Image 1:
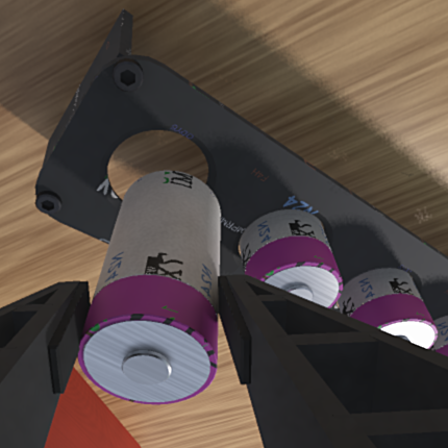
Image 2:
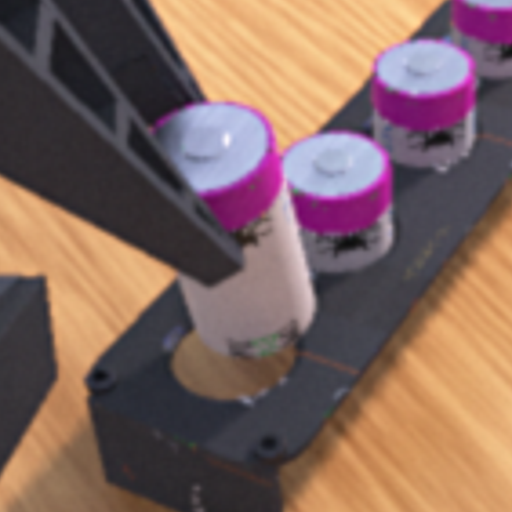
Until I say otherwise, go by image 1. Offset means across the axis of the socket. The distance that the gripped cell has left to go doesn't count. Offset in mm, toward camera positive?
-5.6 mm

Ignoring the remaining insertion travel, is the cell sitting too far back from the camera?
Yes.

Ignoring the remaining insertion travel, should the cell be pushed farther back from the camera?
No.

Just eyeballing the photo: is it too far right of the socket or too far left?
It's too far right.

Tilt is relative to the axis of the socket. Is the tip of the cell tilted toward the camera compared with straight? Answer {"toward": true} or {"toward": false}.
{"toward": false}

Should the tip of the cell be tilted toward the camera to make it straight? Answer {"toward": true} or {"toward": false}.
{"toward": true}

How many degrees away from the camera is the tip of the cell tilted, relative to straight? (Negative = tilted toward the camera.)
6°

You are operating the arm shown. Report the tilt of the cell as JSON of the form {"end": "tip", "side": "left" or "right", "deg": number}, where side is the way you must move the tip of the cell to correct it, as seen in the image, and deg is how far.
{"end": "tip", "side": "left", "deg": 7}

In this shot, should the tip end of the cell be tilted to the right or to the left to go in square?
It should be tilted to the left.

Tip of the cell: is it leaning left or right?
Right.
